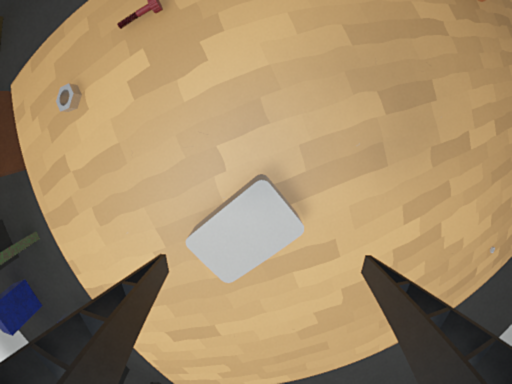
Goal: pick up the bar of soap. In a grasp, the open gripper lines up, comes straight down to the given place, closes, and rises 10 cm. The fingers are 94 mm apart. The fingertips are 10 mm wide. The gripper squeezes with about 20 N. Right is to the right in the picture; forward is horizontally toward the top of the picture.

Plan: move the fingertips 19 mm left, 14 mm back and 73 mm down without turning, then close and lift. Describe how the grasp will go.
A finger hits the bar of soap on the way in.

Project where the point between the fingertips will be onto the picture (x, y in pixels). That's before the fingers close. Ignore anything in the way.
(238, 229)
